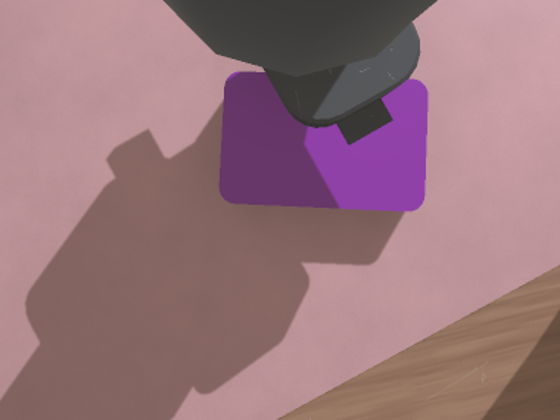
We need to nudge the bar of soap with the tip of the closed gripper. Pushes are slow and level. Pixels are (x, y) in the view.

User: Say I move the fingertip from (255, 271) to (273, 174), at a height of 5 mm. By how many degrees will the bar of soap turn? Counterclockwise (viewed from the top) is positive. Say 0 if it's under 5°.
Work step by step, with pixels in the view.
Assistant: In the view, it goes mostly up.
The center of mass is at (323, 141).
The push's line passes left of the center of mass.
Pushing up, left of the center of mass, turns it clockwise.
Answer: -16
